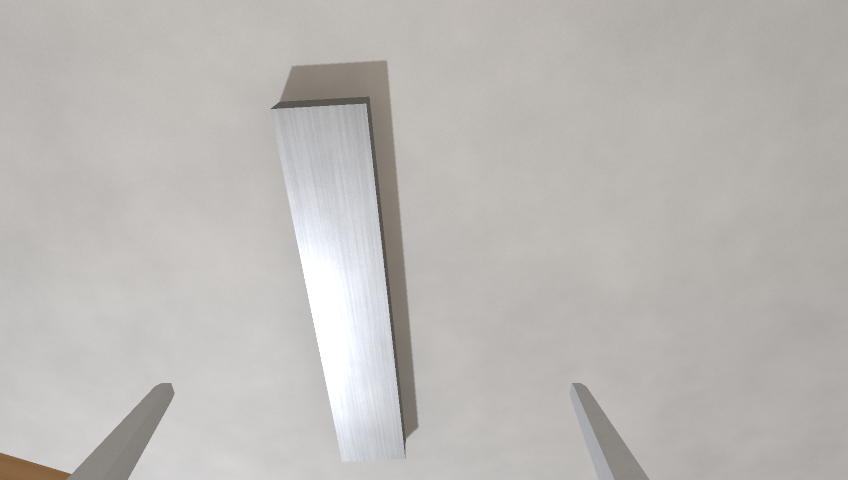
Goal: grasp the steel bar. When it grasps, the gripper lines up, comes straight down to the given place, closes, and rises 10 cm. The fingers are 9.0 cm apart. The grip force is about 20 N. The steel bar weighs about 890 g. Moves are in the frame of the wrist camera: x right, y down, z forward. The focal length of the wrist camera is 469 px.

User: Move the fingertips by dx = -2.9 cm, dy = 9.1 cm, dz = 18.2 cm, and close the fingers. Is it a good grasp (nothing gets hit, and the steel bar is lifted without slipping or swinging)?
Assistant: No.
